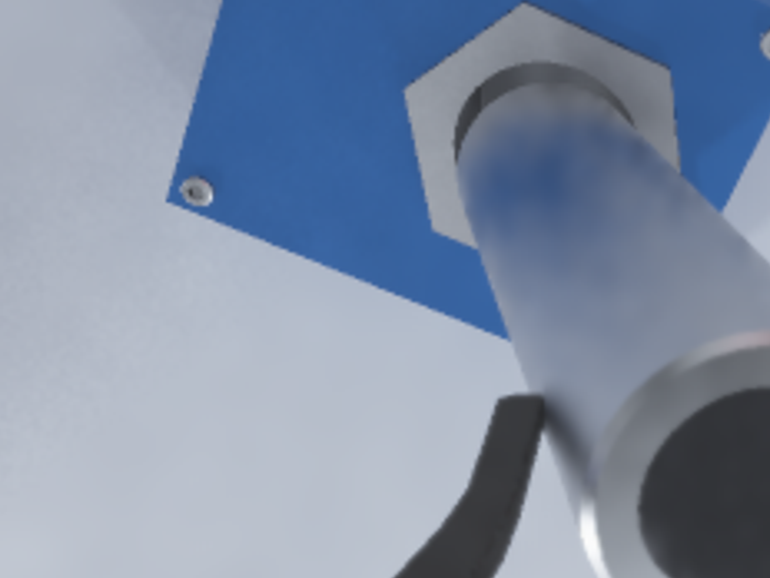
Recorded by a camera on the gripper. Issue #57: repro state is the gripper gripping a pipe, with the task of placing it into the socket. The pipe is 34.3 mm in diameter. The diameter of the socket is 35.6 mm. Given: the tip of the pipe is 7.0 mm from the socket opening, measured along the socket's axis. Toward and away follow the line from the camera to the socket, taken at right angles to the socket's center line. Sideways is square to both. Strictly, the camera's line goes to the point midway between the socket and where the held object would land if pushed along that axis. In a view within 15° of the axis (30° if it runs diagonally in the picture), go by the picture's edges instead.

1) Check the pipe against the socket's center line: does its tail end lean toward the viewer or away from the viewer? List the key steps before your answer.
Tip at (550, 173)
50 mm back along its center line: (606, 262)
If it were straight, that would be at (502, 298)
The difference has a component of 62.8 px toward the viewer
At about 5.93 px/mm, that's 62.8 / 5.93 = 10.6 mm
Its tail end leans asin(10.6 / 50) = 12° that way, so its tip points away from the viewer
Answer: Toward
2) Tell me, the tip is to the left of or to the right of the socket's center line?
Right
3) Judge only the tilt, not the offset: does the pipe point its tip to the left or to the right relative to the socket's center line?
Left
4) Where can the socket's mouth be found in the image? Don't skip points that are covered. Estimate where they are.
(547, 152)
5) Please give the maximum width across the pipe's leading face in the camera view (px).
185 px
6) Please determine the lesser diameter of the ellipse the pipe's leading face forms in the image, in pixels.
176 px
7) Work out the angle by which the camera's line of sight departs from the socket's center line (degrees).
23 deg
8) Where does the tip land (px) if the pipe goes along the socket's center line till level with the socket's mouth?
(555, 160)
